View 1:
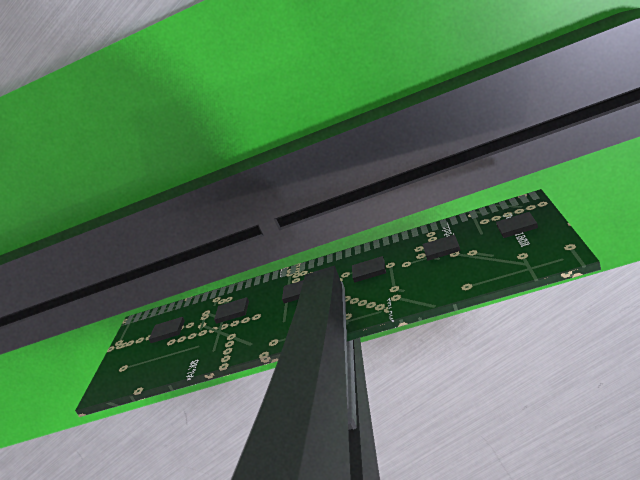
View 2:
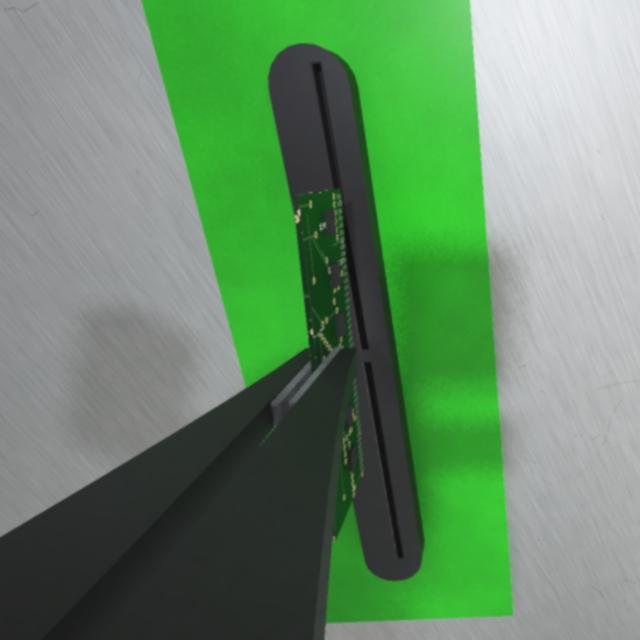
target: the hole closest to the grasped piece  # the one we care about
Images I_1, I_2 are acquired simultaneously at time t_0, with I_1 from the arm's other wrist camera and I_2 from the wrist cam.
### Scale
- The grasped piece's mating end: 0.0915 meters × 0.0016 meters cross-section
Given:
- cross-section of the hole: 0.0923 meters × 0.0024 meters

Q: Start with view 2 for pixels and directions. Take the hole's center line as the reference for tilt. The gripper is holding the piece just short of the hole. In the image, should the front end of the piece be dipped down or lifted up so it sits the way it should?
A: up
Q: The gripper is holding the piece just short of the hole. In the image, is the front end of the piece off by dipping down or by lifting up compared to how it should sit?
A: down
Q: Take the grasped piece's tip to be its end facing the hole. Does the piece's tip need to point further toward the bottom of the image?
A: No
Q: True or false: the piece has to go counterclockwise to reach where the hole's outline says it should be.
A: True.
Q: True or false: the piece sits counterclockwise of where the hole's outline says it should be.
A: False.
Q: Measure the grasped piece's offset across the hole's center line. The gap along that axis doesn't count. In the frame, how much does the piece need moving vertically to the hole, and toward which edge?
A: 33.2 mm, toward the top edge
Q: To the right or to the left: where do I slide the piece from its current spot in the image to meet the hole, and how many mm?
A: To the left, 5.2 mm
